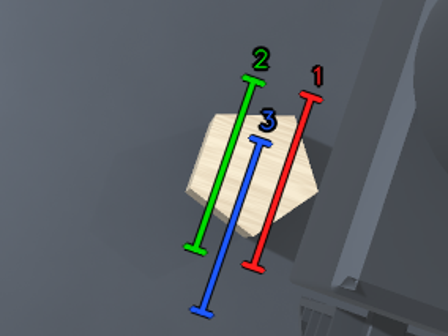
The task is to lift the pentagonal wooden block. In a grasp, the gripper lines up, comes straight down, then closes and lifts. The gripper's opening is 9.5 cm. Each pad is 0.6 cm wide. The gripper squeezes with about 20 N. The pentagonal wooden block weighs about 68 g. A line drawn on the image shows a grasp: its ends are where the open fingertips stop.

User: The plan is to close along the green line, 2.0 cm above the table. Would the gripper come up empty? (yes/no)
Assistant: no
